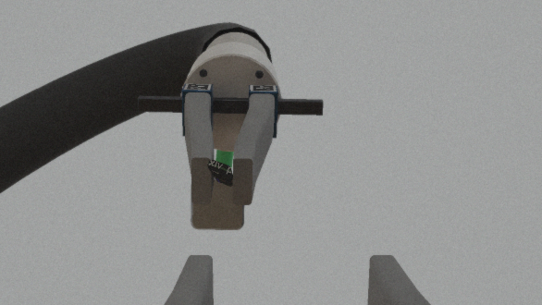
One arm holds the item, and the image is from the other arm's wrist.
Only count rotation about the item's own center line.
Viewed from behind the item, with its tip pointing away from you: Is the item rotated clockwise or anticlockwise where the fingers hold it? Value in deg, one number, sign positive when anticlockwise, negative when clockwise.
20
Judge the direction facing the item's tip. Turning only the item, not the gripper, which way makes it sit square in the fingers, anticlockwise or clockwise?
anticlockwise
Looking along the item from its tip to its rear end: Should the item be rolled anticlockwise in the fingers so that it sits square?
yes
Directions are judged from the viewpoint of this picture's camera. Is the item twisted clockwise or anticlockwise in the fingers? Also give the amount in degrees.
clockwise, 20 degrees
